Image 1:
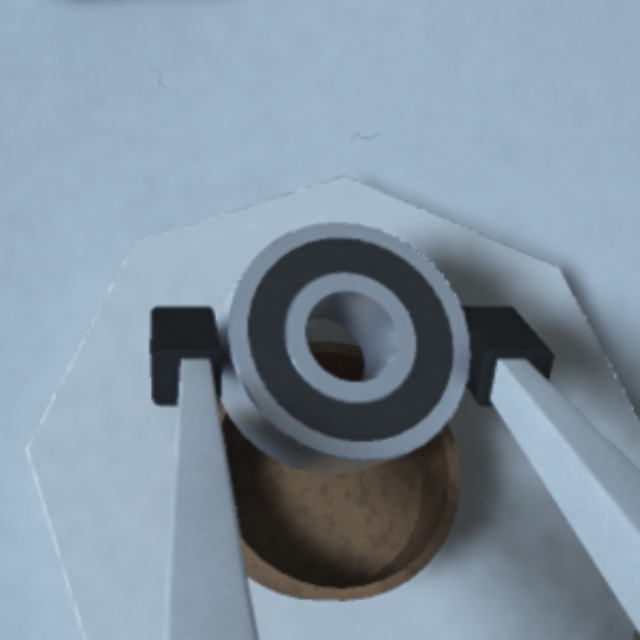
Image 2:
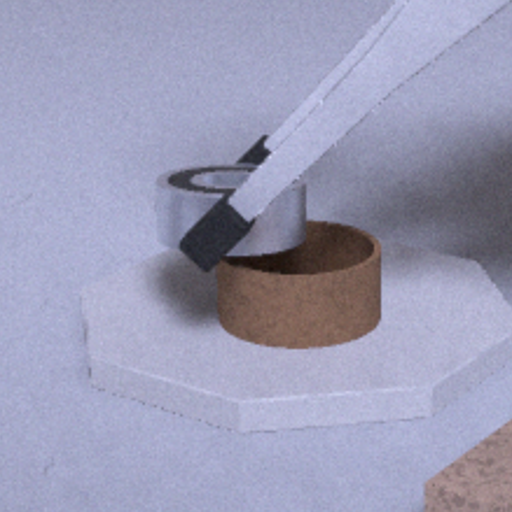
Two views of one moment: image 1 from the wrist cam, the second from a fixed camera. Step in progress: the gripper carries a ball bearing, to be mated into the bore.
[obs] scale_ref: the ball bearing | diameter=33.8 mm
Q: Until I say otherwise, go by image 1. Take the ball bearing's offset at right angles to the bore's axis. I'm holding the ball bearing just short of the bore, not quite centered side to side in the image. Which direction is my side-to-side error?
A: Leftward.

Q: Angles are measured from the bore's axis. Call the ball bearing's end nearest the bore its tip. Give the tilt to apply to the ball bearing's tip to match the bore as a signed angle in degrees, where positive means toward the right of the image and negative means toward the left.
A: +6°

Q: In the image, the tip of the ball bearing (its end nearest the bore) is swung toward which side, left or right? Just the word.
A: left

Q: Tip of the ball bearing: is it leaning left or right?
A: Left.

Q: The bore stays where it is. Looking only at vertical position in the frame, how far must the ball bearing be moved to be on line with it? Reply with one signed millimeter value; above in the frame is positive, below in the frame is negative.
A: -15.3 mm
